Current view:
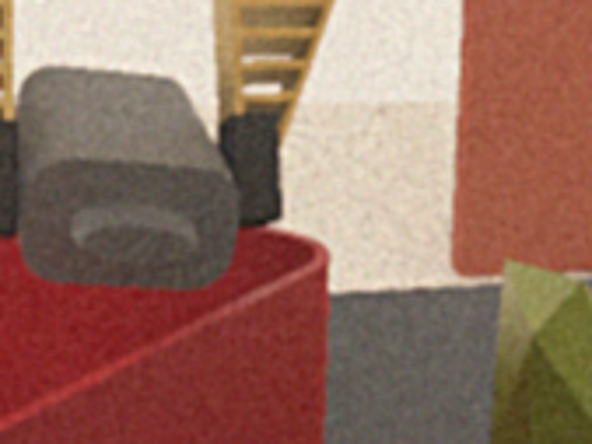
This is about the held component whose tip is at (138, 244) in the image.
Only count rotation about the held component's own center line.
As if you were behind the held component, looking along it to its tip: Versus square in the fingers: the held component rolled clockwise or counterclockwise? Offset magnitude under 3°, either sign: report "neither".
Counterclockwise

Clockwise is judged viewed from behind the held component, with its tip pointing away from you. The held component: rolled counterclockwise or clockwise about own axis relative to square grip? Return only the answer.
Counterclockwise

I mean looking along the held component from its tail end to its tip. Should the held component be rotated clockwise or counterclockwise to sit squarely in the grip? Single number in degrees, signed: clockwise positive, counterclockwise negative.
7

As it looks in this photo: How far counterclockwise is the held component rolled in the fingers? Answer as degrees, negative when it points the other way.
-7
